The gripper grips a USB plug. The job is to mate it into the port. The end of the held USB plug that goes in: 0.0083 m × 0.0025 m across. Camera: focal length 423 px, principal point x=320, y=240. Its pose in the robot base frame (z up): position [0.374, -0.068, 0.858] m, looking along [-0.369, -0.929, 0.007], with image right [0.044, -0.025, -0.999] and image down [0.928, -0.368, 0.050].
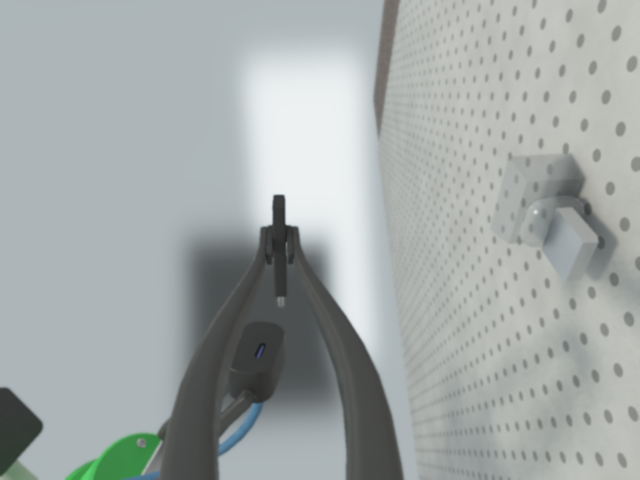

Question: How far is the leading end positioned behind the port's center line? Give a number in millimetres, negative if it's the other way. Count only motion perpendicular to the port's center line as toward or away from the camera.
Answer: 24.6
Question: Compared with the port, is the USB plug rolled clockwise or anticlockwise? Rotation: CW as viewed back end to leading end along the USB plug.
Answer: Anticlockwise
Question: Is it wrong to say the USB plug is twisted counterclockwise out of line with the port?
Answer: No
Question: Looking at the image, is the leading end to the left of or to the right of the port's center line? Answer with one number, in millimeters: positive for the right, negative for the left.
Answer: 9.4
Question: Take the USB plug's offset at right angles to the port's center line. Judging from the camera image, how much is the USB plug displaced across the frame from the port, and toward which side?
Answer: 9.4 mm toward the right
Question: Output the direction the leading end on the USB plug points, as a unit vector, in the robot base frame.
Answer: [0.64, -0.76, 0.07]
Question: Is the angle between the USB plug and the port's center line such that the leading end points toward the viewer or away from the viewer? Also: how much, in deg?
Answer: 0 degrees
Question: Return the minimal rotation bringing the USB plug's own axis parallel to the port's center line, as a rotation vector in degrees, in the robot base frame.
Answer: [0, 0, 0]
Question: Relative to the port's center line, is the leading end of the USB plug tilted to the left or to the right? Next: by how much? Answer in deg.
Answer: 0 degrees
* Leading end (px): x=281, y=301
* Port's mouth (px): x=260, y=350
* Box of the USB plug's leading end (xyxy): [278, 296, 284, 307]
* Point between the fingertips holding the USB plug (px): x=279, y=229
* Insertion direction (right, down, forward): [-0.03, 0.88, 0.47]
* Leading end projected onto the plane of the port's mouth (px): x=281, y=310
